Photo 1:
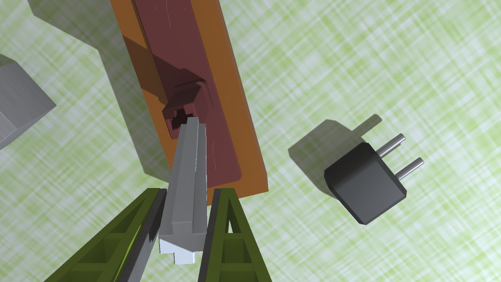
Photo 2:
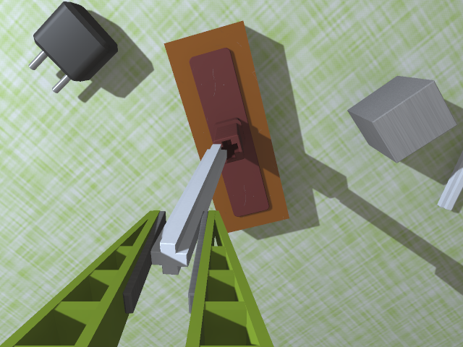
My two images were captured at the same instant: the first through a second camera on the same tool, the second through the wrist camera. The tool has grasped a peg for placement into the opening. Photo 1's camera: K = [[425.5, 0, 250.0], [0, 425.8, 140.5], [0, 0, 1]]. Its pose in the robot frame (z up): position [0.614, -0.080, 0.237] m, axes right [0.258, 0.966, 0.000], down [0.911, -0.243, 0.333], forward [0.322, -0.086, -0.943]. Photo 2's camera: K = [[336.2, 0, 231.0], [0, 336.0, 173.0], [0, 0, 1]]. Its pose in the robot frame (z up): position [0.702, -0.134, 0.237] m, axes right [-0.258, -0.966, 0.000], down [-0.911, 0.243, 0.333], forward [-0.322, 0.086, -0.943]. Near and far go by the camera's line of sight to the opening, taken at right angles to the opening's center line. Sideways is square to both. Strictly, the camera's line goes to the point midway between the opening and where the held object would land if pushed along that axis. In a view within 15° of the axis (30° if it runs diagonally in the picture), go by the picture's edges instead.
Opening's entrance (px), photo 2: (229, 150)
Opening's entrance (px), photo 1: (181, 121)
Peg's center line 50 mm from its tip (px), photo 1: (189, 174)
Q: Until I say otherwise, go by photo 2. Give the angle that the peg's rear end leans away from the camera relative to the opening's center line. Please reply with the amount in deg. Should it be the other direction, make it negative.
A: 3
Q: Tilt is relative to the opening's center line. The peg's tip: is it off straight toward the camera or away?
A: Toward, by 3°.
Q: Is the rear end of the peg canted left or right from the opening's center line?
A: Left
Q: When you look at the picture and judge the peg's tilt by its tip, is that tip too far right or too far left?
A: The tip is too far right.
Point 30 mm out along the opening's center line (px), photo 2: (228, 168)
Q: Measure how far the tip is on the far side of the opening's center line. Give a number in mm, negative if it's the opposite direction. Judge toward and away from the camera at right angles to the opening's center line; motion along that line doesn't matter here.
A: 0.0
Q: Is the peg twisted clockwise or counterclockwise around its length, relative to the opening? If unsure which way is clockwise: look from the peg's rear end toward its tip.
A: Clockwise
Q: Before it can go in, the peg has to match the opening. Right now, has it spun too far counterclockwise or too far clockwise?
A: clockwise
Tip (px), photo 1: (193, 128)
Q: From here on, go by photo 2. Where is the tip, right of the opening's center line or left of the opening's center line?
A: Left
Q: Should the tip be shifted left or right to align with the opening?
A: Right
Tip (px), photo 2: (217, 153)
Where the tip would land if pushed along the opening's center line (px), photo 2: (217, 149)
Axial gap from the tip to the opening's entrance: 8.2 mm
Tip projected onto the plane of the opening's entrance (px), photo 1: (196, 122)
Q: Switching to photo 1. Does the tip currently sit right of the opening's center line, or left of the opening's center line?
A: Right
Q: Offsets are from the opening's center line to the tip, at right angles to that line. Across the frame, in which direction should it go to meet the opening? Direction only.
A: left
